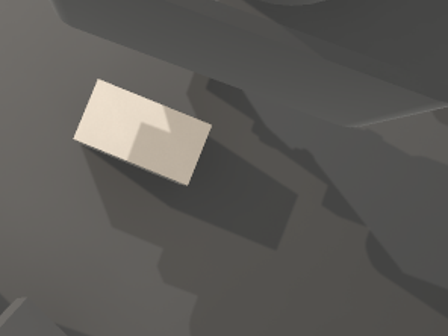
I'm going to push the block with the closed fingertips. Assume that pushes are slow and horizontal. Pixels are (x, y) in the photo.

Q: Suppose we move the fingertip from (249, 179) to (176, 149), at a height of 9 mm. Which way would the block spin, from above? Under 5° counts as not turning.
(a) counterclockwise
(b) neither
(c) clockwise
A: b
